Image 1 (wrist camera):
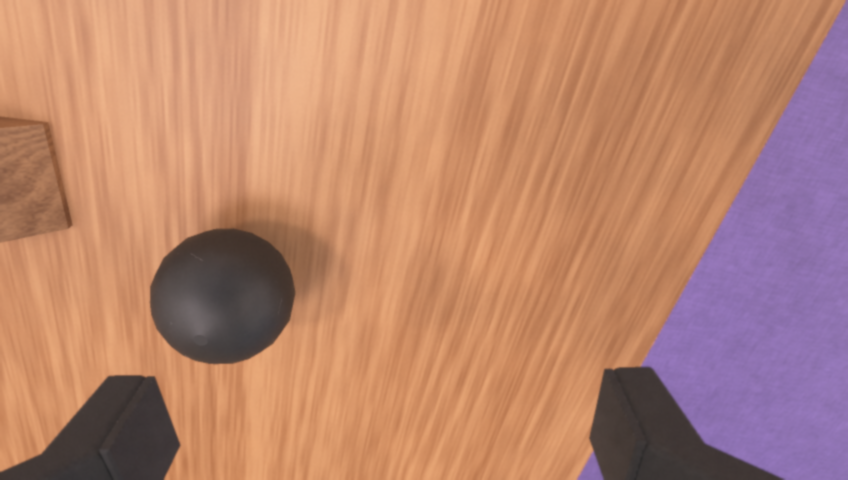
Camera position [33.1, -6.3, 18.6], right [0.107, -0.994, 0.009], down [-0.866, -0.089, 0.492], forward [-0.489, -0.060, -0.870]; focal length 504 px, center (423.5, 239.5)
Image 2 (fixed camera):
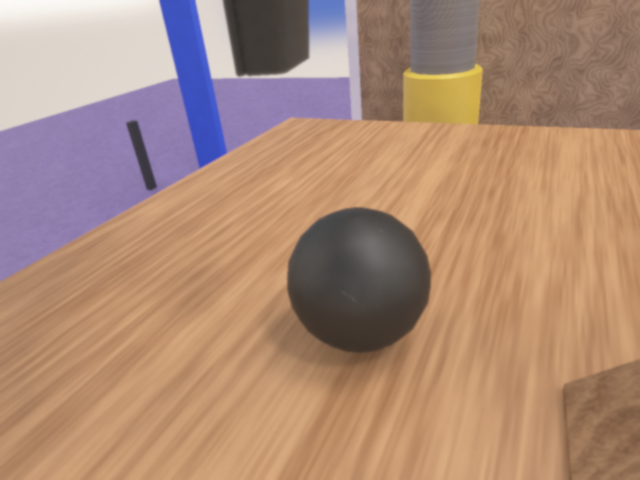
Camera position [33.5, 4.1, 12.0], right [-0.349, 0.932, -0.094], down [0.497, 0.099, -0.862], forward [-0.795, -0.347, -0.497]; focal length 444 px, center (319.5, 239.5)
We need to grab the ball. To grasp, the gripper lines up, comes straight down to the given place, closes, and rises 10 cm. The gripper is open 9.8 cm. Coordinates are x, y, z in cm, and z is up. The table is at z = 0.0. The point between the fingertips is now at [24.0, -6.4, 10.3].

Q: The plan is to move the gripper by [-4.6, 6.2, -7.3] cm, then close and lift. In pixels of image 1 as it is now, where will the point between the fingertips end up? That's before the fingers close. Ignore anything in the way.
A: [228, 333]

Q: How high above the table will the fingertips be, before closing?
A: 3.1 cm

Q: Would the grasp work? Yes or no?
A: Yes

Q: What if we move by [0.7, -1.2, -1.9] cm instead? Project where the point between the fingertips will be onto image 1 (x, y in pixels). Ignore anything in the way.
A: [434, 333]

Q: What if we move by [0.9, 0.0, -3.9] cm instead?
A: [393, 280]

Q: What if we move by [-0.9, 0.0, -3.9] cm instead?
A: [388, 327]

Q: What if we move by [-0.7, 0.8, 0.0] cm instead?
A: [348, 425]

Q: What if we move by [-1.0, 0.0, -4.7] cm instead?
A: [389, 315]

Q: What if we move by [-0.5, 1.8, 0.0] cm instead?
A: [305, 418]

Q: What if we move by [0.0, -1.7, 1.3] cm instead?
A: [459, 459]

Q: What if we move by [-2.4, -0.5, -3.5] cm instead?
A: [400, 376]
